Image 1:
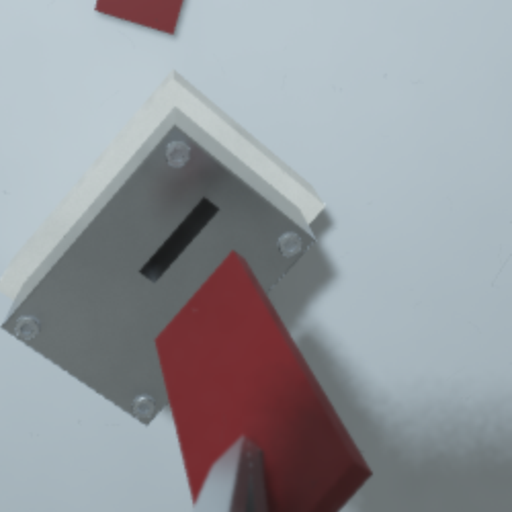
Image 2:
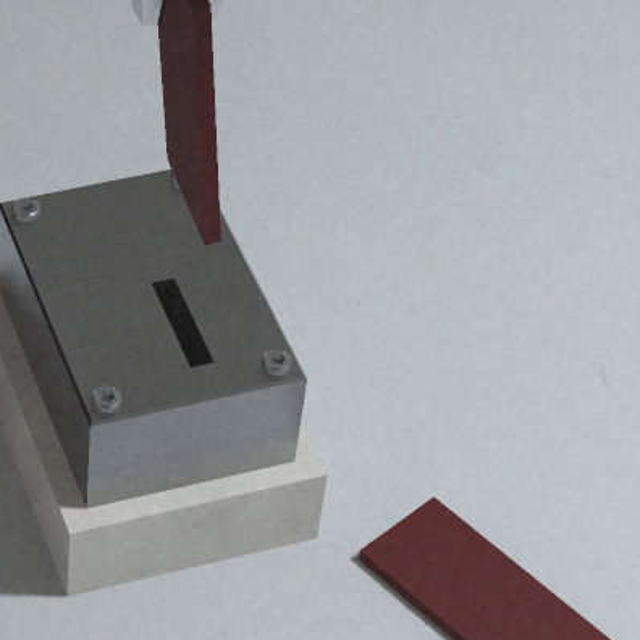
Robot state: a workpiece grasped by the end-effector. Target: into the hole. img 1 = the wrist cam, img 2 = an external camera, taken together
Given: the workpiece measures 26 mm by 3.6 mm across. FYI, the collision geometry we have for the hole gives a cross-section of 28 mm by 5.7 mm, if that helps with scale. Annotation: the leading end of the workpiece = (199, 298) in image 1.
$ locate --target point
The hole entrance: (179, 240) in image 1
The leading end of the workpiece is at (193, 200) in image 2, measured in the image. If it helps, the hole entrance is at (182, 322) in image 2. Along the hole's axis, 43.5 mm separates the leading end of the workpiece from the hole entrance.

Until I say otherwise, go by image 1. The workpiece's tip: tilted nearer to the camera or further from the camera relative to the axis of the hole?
nearer

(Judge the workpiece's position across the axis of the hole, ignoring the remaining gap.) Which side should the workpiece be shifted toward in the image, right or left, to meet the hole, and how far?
Left, 4.5 mm

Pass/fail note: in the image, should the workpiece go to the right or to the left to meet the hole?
To the left

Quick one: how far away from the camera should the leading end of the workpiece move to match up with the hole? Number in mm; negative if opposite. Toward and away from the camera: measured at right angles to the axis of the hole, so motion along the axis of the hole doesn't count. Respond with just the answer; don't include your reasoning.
2.4

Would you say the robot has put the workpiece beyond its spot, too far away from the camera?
No

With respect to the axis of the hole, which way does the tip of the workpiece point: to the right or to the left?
left
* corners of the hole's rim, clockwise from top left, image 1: (204, 196), (220, 209), (154, 283), (138, 271)
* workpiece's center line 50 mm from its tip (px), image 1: (257, 444)
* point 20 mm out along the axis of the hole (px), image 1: (179, 268)
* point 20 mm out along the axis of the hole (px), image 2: (187, 260)
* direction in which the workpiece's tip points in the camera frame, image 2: [0.09, 0.56, 0.82]
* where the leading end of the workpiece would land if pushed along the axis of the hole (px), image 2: (181, 338)
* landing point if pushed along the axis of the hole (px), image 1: (195, 231)
